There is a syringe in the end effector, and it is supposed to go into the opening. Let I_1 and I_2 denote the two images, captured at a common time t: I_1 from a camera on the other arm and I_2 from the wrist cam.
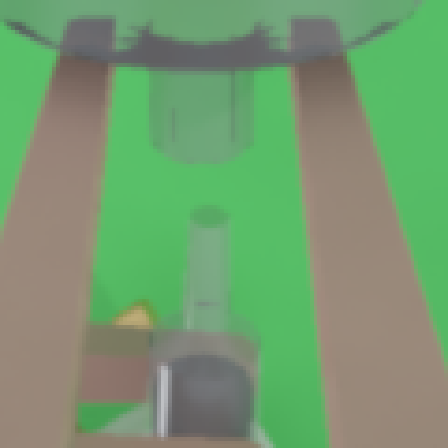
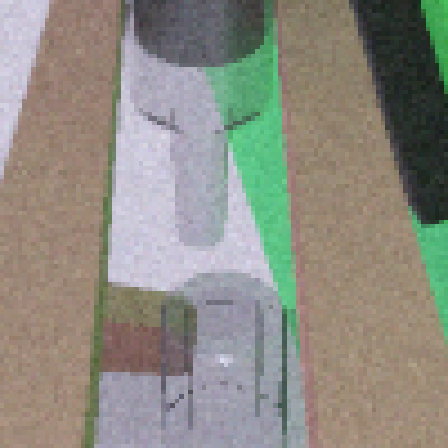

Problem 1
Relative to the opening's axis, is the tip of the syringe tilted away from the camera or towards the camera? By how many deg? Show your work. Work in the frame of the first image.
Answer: Tip at (209, 216)
20 mm back along its center line: (204, 370)
If it were straight, that would be at (209, 371)
The difference has a component of 0.8 px away from the camera
At about 5.8 px/mm, that's 0.8 / 5.8 = 0.1 mm
Its rear end leans asin(0.1 / 20) = 0° that way
Answer: 0°

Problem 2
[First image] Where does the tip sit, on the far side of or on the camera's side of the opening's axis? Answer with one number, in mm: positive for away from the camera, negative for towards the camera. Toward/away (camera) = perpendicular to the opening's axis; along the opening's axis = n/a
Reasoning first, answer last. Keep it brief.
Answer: The first image: tip at (209, 216), opening at (202, 139)
The second image: tip at (200, 232), opening at (223, 312)
Let g be the gap along the axis, d the offset away from the first image's camera, and s the offset to the right in the first image
s ≈ 0.8 mm
In the first image it looks 8.3 mm out along the axis: 0.88 g - 0.48 d = 8.3
In the second image it looks -2.1 mm across the axis (right is positive): 1.0 d - 0.02 s = -2.1
Solving: g = 8.3 mm, d = -2.1 mm
Answer: -2.1

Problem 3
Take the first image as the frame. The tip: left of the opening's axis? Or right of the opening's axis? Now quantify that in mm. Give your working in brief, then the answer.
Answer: Tip at (209, 216), opening at (202, 139)
Gap along the axis ≈ 8.4 mm
Pushed straight in, it lands at (209, 148)
Its miss has a component of 7.4 px right
Scale that way ≈ 8.87 px/mm
Offset = 7.4 / 8.87 = 0.8 mm
Answer: 0.8 mm right
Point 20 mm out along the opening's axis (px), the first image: (202, 296)
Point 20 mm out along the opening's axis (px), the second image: (222, 130)
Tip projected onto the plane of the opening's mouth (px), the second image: (201, 306)

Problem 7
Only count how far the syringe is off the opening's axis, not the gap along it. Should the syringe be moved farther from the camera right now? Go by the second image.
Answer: No

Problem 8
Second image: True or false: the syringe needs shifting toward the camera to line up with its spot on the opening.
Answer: True
